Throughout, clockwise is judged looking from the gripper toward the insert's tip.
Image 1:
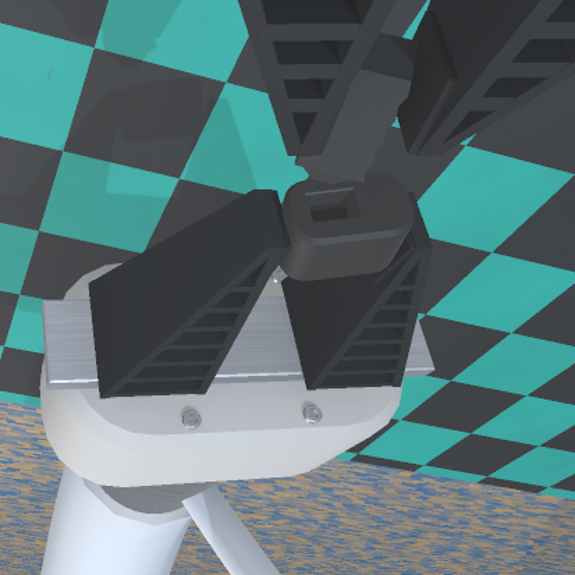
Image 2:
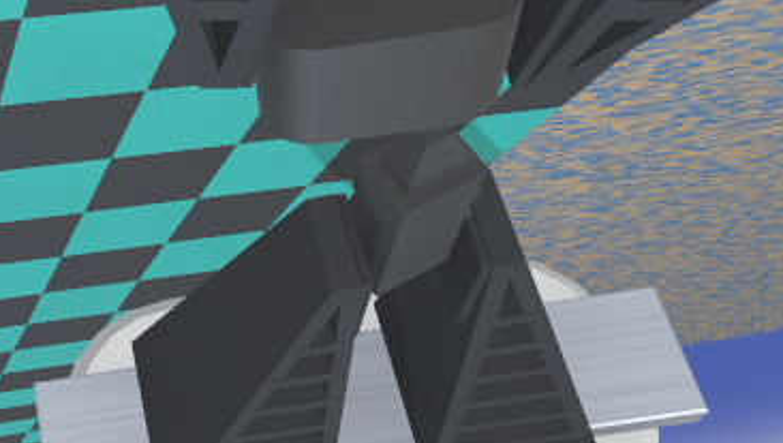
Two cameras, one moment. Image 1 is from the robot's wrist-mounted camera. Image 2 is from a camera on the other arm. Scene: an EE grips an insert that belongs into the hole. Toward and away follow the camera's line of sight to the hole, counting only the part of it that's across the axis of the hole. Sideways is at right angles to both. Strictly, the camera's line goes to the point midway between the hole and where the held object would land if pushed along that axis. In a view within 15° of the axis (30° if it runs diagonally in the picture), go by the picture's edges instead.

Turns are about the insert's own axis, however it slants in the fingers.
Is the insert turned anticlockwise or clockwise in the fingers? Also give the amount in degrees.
clockwise, 20°

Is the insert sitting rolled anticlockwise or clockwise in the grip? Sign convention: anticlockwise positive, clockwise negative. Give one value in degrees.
-20
